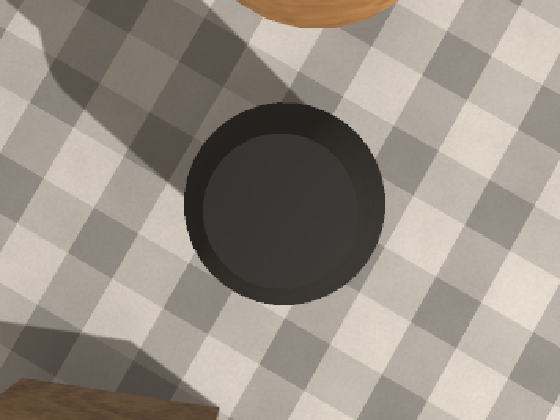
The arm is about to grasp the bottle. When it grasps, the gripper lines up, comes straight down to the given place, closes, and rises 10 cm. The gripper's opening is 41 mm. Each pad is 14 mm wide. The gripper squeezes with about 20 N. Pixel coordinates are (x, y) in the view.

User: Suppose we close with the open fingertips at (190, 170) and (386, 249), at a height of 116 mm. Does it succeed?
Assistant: Yes
